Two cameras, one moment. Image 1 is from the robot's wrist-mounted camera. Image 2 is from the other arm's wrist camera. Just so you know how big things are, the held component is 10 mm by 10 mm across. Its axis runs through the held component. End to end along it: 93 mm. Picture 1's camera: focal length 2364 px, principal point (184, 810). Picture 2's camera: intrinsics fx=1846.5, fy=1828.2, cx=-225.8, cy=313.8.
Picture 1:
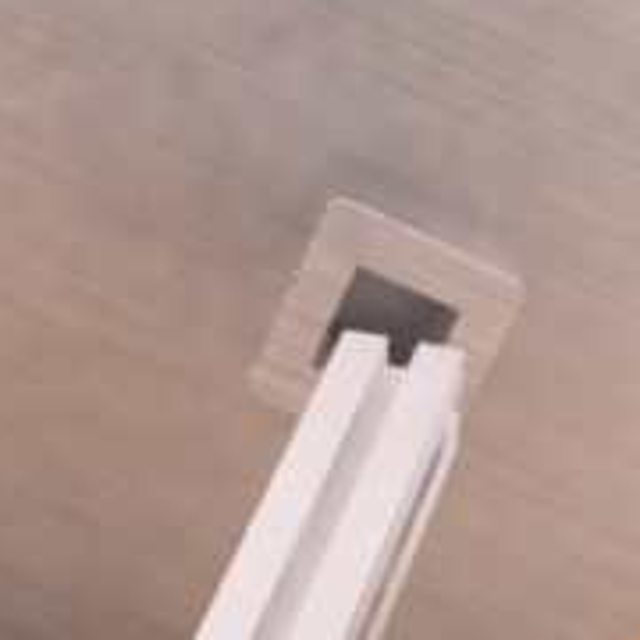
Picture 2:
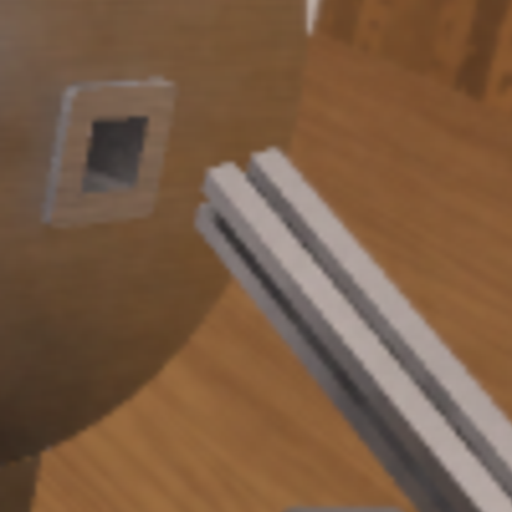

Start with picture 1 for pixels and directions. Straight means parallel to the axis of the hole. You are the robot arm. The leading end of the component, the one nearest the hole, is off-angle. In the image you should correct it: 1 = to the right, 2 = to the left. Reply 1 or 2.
2
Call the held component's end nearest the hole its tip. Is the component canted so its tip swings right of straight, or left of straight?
Right
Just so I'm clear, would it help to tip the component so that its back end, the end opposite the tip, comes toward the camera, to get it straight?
Yes
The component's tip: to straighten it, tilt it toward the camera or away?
Away, by 19°.
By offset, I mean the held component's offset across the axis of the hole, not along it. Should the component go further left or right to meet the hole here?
left
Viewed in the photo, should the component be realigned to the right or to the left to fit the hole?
Left
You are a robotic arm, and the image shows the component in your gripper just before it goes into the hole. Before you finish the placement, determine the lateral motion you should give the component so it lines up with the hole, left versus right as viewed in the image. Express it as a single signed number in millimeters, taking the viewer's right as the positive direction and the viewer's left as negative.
-1.4 mm
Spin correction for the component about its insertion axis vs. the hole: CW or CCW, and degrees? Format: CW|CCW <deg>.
CW 21
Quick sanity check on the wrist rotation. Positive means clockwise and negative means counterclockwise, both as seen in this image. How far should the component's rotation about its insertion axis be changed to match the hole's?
21°
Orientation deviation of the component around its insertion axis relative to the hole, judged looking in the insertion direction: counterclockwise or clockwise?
counterclockwise
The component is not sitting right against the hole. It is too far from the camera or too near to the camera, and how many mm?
Too near to the camera, by 1.5 mm.
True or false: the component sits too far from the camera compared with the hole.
False
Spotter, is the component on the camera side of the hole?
Yes
